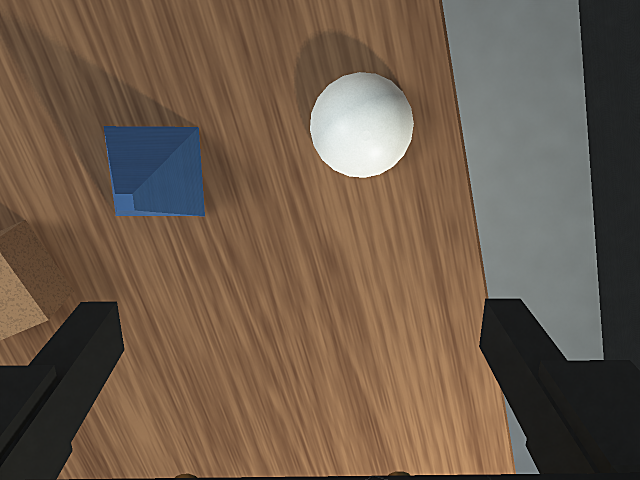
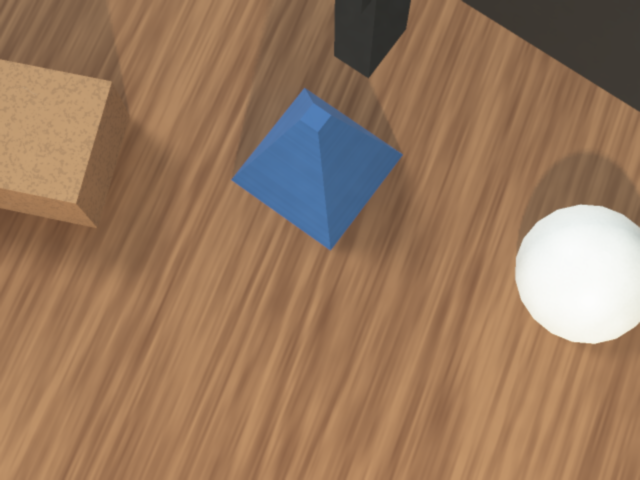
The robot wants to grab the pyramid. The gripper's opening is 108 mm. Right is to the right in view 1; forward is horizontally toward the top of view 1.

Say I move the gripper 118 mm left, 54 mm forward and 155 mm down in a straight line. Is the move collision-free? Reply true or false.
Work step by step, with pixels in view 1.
Path of the gripper's tip: (302, 322) to (82, 83)
Height above the table: 150 mm to -5 mm
After 197 mm, a finger hits the table at (207, 73).
Answer: false
